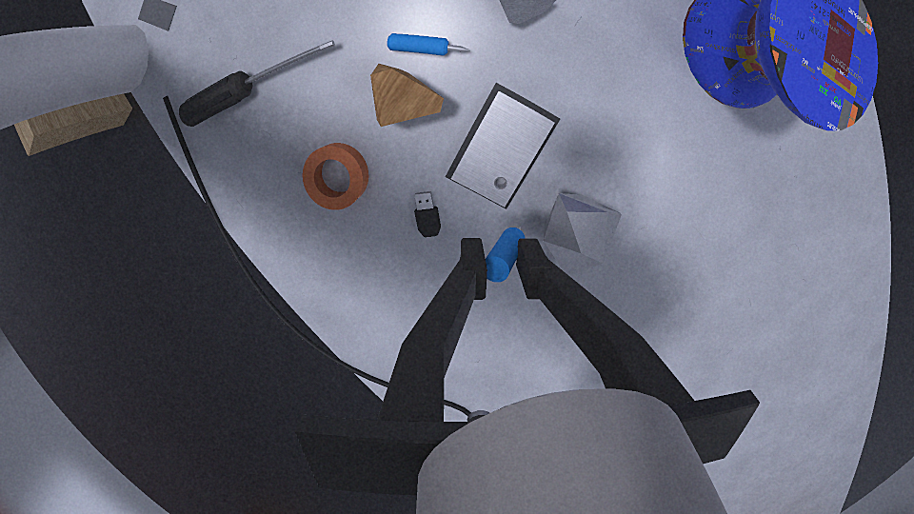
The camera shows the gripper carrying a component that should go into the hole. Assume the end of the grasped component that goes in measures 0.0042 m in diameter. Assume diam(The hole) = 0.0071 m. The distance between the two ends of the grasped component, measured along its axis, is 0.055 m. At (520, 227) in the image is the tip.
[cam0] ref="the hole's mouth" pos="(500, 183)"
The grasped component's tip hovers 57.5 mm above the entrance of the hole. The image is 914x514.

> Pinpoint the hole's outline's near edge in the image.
(500, 178)

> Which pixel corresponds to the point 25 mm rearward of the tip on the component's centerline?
(509, 244)

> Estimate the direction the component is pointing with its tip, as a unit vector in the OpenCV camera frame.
[0.34, -0.40, 0.85]

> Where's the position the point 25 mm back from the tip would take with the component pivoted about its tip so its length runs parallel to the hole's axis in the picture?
(522, 246)

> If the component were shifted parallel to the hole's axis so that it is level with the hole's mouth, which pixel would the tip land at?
(515, 196)

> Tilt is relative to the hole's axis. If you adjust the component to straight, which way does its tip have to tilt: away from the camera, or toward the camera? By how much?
Toward the camera, 2 degrees

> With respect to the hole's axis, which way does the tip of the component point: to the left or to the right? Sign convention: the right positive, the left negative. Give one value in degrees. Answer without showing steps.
14

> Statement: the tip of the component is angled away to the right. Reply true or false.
true

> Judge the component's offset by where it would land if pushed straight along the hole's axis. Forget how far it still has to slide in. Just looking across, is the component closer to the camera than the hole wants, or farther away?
farther away
